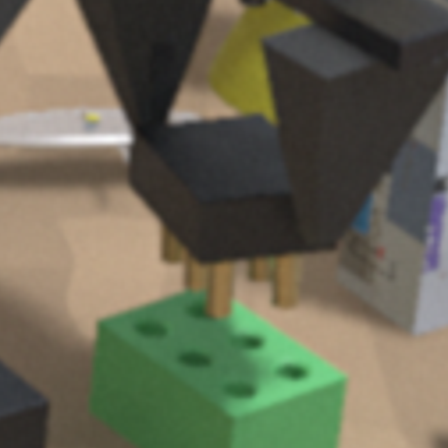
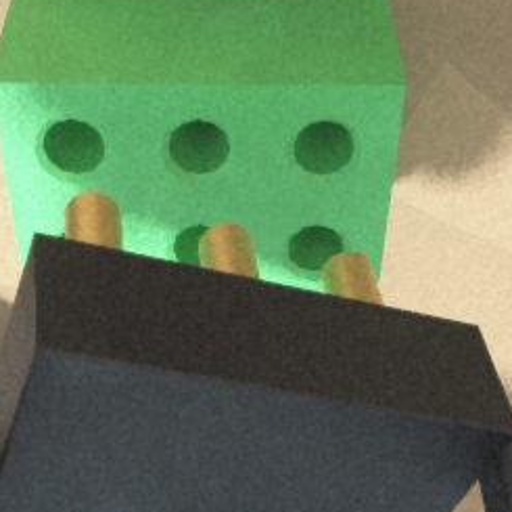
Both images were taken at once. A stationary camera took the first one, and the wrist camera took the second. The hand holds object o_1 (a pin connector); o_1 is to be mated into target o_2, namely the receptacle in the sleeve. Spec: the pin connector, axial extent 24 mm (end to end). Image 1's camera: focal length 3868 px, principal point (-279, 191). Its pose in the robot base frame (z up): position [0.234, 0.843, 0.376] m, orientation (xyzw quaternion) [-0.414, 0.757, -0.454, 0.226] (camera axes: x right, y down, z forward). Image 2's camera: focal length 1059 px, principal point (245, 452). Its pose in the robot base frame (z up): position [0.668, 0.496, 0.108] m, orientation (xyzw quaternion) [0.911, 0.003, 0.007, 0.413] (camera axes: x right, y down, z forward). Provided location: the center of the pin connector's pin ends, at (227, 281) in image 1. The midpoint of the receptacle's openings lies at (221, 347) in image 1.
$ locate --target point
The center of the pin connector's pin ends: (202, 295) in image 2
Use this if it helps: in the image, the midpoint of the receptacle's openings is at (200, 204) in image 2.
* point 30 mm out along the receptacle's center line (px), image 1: (237, 201)
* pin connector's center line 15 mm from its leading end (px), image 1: (230, 203)
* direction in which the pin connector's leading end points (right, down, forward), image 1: [0.02, 0.93, 0.38]
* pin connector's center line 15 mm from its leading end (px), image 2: (222, 416)
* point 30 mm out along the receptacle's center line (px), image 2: (193, 425)
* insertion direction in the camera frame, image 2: [-0.01, -0.75, 0.66]
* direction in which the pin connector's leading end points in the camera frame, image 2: [-0.14, -0.76, 0.63]
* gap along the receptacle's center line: 14 mm
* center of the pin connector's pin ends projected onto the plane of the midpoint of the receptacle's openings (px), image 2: (204, 206)
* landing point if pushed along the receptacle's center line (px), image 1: (220, 346)
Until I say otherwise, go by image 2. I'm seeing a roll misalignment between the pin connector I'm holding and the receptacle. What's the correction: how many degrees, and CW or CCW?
20.5° CCW
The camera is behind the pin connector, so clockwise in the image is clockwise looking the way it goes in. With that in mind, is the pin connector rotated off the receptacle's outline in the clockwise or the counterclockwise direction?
It's rotated off in the clockwise direction.
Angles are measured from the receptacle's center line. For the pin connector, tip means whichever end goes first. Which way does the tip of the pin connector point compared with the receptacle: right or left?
Left
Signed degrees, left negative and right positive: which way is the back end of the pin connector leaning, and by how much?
+7.4°
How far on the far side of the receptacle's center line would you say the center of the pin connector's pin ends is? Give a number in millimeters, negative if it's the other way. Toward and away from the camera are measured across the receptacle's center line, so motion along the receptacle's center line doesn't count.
0
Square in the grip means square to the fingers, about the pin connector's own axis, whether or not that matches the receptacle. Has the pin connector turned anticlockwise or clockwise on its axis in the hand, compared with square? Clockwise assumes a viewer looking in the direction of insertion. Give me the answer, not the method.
clockwise
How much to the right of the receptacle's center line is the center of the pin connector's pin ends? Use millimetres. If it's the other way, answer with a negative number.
0
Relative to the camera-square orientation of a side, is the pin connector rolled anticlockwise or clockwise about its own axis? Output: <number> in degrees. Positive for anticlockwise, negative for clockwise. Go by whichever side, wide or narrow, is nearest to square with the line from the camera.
-26.7
